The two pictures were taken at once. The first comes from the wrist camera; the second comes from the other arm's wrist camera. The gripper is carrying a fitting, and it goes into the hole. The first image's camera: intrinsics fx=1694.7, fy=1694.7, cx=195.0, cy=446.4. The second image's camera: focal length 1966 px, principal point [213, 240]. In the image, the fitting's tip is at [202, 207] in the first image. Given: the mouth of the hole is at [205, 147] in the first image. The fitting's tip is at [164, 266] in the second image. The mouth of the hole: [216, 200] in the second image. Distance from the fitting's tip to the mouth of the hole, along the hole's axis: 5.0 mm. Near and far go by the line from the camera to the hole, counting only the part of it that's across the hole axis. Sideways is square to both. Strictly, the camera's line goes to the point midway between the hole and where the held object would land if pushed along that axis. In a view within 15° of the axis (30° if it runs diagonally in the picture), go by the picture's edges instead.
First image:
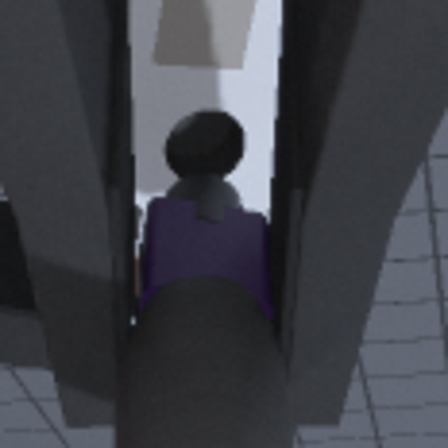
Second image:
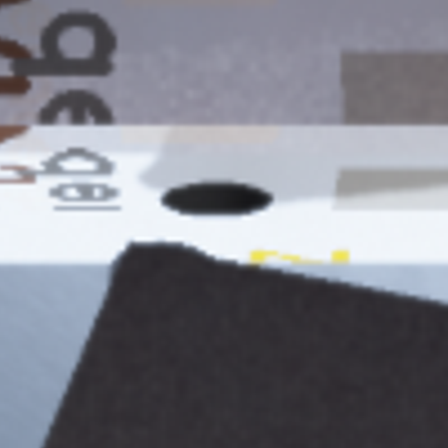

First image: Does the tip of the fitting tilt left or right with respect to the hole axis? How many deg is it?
right, 11.3°

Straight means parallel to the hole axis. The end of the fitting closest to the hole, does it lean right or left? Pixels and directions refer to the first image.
It leans right.

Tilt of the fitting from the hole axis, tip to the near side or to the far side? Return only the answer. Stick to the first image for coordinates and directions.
far side

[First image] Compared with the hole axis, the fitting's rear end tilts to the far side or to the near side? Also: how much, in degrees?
near side, 5.6°

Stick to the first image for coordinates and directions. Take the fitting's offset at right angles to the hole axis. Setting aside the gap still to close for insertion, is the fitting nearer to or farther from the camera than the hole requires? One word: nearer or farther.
farther

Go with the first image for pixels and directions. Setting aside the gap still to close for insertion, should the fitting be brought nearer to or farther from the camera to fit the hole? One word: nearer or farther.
nearer
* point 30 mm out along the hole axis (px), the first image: [287, 327]
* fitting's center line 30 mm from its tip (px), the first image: [202, 400]
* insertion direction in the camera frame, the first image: [-0.22, -0.62, 0.76]
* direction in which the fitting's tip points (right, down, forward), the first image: [0.00, -0.62, 0.79]
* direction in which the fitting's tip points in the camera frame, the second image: [0.02, -0.87, 0.50]
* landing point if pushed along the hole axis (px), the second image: [164, 196]
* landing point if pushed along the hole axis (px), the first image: [190, 180]
